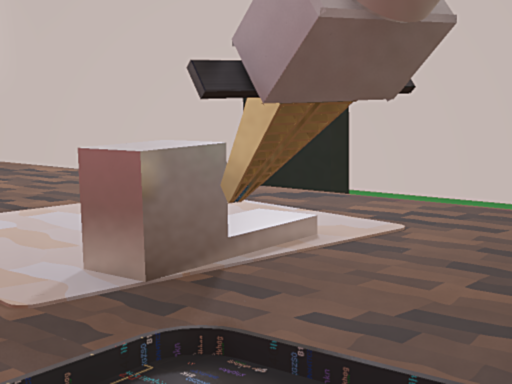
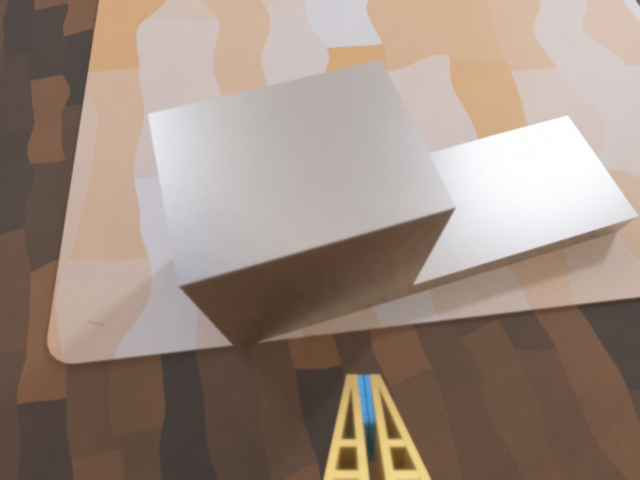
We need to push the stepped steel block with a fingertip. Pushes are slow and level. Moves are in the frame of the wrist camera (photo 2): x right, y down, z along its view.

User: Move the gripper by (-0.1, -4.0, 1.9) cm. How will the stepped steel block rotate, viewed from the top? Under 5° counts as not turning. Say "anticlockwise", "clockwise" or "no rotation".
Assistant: no rotation

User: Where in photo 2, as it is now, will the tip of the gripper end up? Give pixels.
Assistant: (354, 238)

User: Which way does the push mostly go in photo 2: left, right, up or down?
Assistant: up
